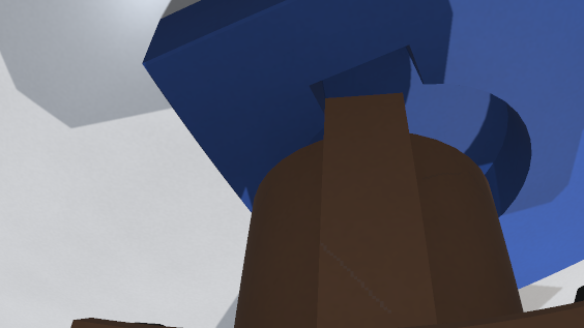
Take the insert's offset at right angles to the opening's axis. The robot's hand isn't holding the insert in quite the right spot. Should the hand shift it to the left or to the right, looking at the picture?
It should shift it to the right.

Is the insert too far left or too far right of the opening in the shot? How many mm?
Left, 7 mm

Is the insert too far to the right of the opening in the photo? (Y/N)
N

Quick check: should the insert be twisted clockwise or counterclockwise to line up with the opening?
counterclockwise

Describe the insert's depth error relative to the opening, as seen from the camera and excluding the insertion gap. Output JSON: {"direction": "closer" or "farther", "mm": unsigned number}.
{"direction": "closer", "mm": 3}

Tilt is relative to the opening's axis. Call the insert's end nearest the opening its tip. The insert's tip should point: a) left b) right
a
